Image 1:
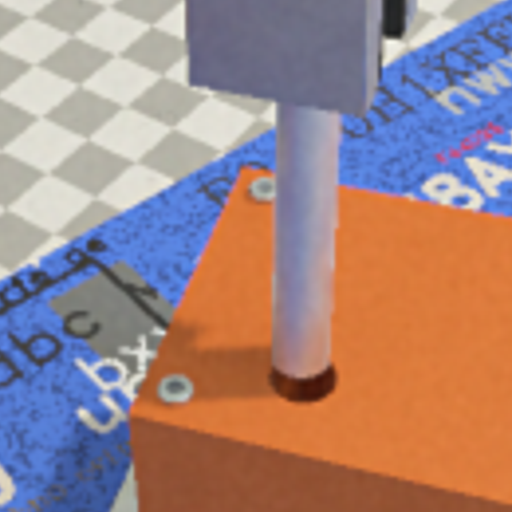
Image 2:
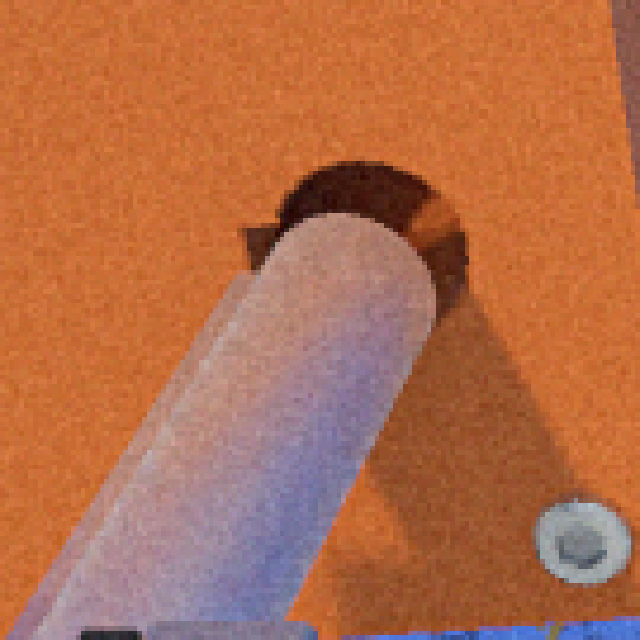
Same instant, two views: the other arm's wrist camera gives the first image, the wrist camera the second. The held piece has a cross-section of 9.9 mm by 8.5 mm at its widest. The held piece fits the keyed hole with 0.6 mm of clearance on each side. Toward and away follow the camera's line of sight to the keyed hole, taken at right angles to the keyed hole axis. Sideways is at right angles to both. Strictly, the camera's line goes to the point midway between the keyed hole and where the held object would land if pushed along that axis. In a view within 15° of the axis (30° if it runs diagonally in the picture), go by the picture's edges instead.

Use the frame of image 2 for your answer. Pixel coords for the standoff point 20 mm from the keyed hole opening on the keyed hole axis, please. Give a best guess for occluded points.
(323, 425)

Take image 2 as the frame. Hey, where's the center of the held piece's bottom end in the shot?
(351, 292)

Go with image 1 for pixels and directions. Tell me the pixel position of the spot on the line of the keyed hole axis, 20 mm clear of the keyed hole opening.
(302, 281)

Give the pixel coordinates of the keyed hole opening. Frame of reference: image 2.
(371, 253)

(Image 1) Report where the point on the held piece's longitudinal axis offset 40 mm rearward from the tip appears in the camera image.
(307, 129)

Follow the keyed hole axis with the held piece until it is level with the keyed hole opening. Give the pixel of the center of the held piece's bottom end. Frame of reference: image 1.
(300, 372)

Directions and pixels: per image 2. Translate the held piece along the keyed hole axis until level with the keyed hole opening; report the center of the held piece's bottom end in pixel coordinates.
(359, 266)

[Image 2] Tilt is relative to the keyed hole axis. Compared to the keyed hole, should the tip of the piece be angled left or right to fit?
Left.

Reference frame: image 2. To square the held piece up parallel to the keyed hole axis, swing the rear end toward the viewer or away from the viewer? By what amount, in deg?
Toward, 3 degrees

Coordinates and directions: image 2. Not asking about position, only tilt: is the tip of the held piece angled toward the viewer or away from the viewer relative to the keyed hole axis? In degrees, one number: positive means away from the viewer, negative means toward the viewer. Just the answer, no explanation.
-3

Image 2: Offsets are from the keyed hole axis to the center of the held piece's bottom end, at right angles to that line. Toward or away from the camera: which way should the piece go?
Toward the camera

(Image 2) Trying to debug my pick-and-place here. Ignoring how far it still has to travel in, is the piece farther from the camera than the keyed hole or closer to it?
Farther

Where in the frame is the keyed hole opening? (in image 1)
(303, 377)

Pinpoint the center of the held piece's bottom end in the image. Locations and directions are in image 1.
(300, 357)

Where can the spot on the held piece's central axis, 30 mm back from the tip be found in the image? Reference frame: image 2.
(191, 579)
